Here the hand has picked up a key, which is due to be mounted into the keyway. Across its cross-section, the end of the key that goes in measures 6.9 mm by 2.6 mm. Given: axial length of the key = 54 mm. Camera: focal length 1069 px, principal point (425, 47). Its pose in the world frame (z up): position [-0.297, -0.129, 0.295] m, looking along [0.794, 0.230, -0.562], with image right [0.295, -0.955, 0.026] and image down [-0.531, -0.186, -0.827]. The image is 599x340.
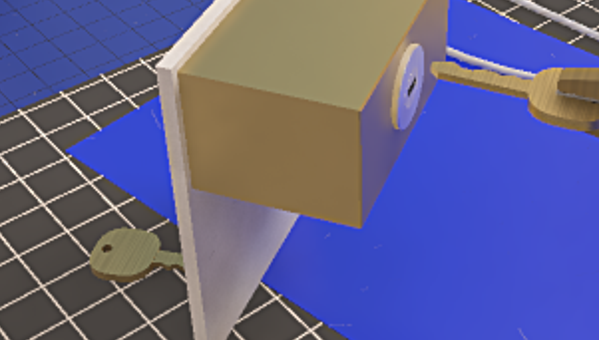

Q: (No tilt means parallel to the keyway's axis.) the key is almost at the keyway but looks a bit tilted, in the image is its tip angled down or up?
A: its tip is angled up.

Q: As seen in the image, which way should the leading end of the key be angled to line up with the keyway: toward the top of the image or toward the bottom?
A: bottom
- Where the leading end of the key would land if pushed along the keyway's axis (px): (411, 62)
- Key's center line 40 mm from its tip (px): (563, 97)

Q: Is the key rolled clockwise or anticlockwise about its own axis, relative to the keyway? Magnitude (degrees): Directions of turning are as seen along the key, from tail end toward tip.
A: Can't tell exactly from this view: probably between 10° clockwise and 30° anticlockwise. I'd look again from closer, or from another side.
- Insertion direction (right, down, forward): [-0.96, -0.19, 0.23]
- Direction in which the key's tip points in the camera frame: [-0.95, -0.22, 0.20]
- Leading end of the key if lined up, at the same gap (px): (431, 91)

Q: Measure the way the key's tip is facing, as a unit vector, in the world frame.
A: [-0.01, 1.00, 0.04]
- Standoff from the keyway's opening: 6.2 mm
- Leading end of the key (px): (431, 66)

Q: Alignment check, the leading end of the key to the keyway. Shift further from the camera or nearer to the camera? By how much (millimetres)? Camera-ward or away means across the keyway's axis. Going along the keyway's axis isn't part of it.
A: Unclear from this view: probably between 3.0 mm further and 14.0 mm further. I'd look again from closer, or from another side.
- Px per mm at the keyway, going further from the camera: 0.8

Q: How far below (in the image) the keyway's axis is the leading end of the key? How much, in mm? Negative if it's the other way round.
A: -7.3

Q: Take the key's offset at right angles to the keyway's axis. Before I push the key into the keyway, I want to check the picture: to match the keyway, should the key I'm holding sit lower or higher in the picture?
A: lower

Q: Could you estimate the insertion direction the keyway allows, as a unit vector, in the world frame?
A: [0.00, 1.00, 0.00]
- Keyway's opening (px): (411, 87)

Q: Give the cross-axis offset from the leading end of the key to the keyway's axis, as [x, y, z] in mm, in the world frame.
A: [0.3, 0.0, -9.4]
